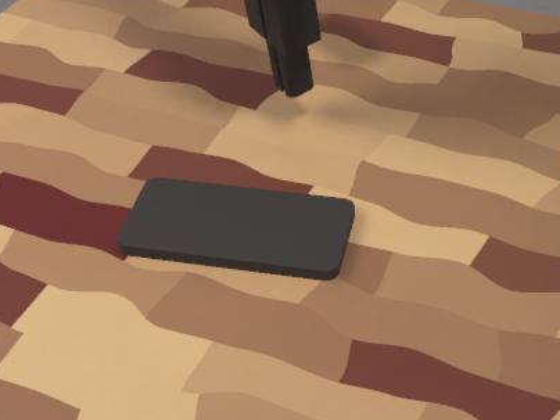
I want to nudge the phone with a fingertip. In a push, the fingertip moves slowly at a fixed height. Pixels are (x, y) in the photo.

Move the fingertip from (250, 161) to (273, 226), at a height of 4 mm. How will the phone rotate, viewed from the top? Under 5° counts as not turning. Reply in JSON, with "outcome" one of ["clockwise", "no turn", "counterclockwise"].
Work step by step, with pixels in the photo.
In the photo, it goes mostly down.
The center of mass is at (237, 226).
The push's line passes right of the center of mass.
Pushing down, right of the center of mass, turns it clockwise.
Answer: {"outcome": "clockwise"}
